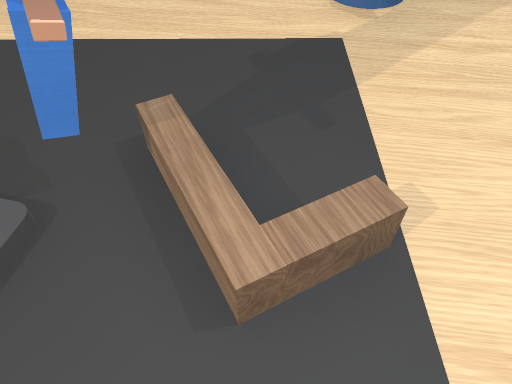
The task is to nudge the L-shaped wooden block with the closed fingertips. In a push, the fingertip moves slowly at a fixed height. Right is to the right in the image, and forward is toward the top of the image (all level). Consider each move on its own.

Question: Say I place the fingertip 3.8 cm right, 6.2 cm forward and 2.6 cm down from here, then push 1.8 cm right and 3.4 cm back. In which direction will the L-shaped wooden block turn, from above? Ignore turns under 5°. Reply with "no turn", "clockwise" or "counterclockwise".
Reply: no turn

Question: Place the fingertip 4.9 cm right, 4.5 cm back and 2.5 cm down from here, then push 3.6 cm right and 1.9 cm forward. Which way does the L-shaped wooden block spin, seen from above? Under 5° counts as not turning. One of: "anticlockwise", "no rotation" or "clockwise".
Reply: no rotation

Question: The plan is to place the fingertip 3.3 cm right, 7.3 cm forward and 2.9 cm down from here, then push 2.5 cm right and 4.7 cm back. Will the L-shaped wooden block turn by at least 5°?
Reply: No

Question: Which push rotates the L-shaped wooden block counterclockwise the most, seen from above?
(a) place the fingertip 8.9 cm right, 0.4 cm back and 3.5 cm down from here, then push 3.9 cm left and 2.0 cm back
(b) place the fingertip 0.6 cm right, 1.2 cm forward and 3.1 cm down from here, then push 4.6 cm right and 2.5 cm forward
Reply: (a)

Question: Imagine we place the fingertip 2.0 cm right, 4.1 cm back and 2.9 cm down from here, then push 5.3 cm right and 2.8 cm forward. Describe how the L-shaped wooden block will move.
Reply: It slides, and turns clockwise by about 10° (seen from above).

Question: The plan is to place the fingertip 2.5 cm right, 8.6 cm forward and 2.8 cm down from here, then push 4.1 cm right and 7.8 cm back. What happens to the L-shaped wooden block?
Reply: It slides along with almost no turn.

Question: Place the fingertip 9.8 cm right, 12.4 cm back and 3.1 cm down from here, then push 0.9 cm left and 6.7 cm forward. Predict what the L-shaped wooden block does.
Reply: It slides along with almost no turn.

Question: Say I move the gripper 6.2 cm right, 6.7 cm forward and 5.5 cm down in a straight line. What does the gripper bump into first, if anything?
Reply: The L-shaped wooden block

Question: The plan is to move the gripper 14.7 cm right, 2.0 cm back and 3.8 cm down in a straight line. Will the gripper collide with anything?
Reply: Yes.

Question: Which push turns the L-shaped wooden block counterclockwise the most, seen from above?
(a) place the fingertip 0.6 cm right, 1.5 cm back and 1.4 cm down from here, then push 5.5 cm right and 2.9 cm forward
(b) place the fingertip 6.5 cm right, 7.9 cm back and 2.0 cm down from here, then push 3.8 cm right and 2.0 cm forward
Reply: (b)
